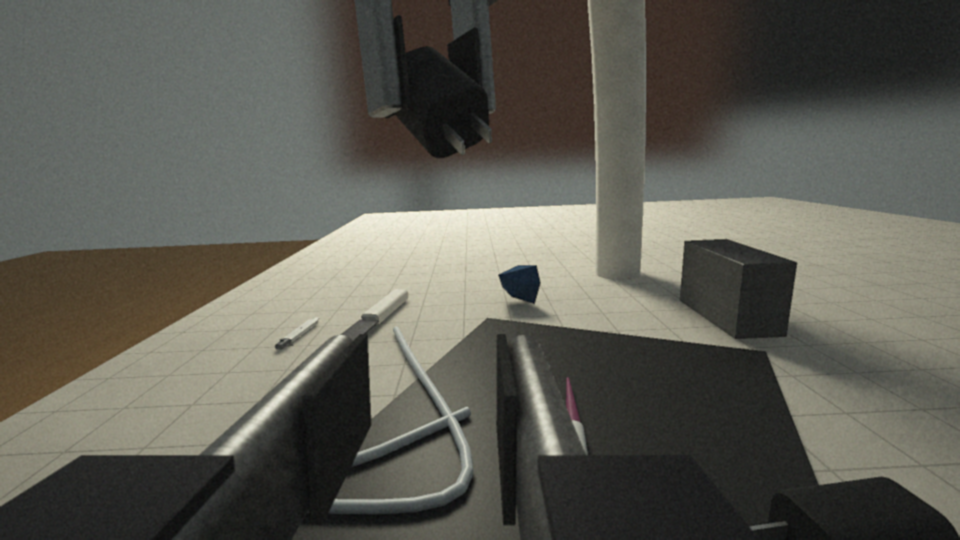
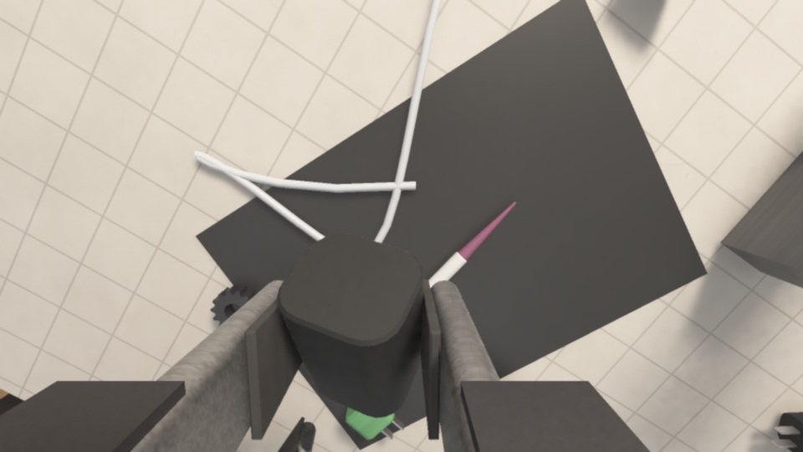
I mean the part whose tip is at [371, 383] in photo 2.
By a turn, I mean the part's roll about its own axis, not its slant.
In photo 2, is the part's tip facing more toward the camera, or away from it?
Away

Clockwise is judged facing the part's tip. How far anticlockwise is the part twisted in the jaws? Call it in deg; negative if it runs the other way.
23

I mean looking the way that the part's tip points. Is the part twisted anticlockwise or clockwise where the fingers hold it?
Clockwise
